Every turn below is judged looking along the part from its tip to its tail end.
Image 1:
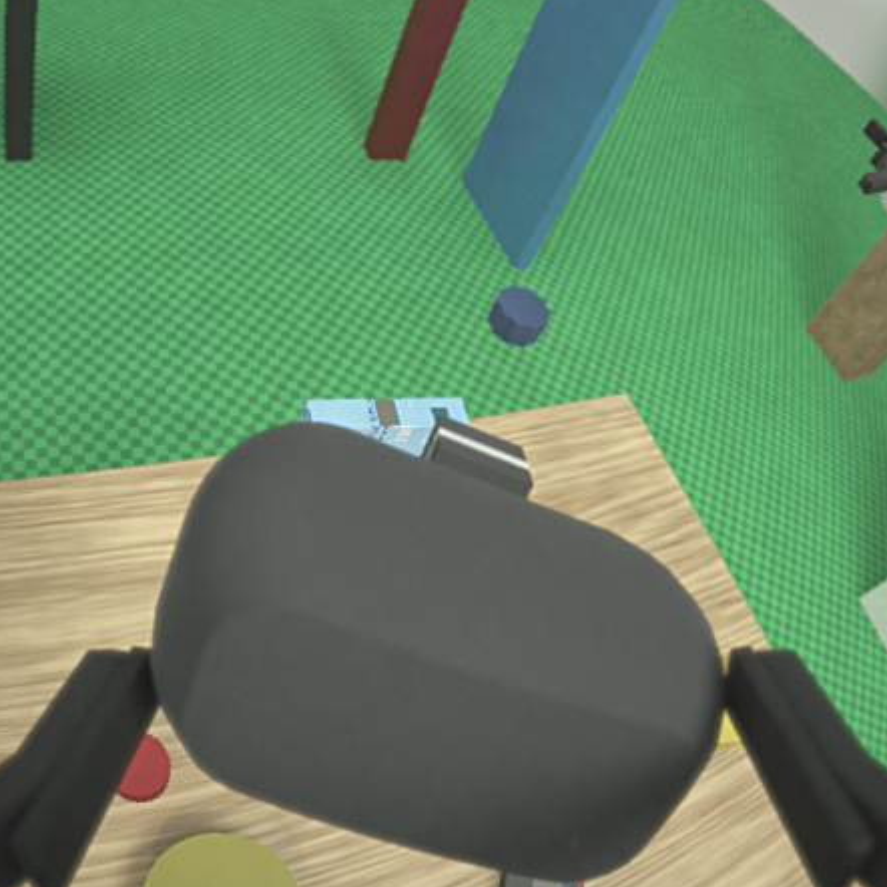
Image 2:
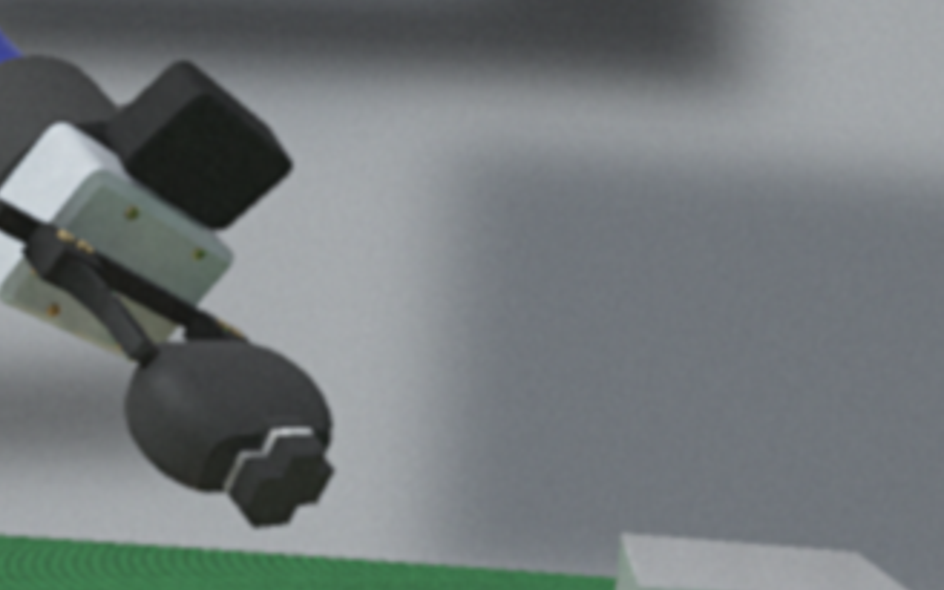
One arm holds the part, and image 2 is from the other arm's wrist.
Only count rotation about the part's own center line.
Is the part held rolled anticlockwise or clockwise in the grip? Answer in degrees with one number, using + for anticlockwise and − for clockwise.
23
